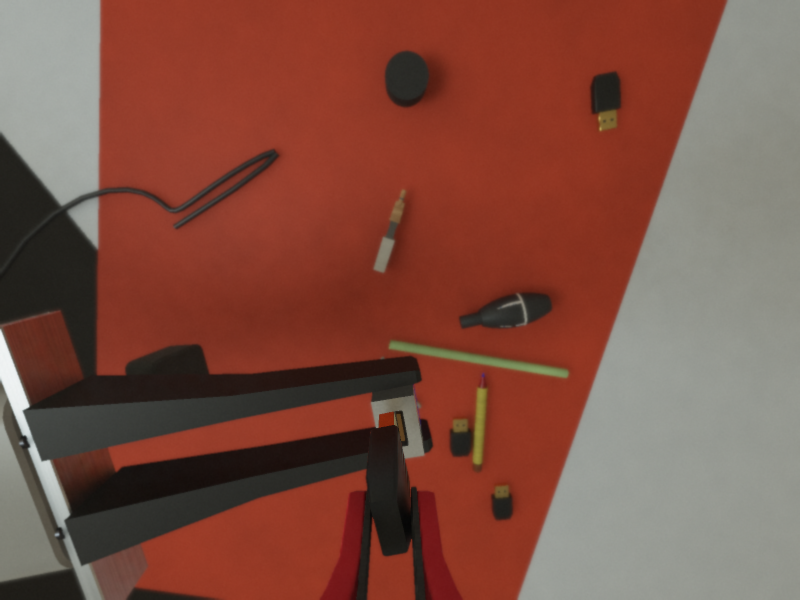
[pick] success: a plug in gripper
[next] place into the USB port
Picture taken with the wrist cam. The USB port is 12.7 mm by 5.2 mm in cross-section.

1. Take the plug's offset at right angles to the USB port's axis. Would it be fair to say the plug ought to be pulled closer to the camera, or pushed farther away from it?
pushed
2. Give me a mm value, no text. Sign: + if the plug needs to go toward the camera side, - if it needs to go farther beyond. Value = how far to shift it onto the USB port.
-5
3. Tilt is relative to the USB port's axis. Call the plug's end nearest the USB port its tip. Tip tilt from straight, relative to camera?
3° toward the camera.
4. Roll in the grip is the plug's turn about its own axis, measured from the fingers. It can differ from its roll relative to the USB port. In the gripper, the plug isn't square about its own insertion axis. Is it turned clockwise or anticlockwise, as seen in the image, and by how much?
anticlockwise, 12°
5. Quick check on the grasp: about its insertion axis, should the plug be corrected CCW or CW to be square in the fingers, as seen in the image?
CW
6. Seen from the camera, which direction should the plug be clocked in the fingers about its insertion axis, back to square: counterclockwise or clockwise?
clockwise
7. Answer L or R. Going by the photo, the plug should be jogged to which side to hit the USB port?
R
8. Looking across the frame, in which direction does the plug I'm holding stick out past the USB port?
To the left.
